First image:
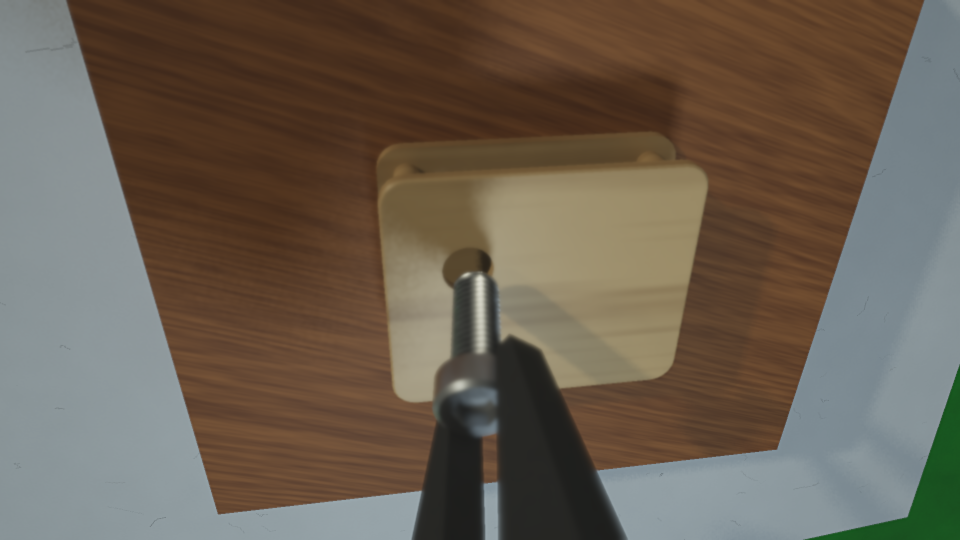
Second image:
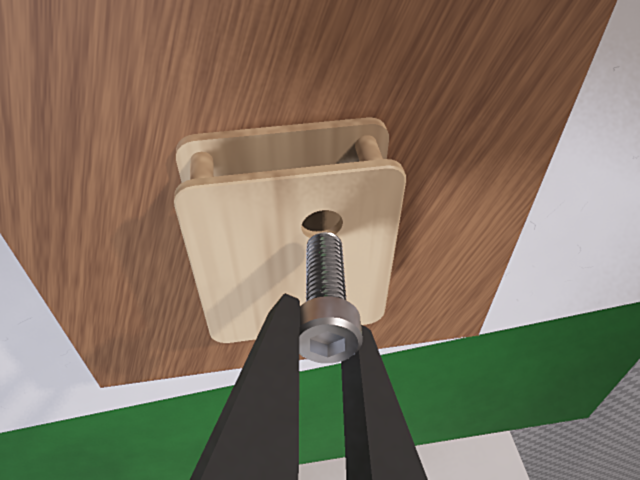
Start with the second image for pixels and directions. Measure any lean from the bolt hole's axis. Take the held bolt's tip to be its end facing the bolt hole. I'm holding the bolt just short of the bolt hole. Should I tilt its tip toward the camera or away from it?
Toward the camera.
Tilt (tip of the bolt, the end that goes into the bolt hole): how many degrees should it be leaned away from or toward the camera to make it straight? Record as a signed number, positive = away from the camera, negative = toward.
-9°
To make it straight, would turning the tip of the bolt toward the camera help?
Yes
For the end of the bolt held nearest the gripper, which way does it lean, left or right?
left
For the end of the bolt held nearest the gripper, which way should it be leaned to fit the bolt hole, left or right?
right
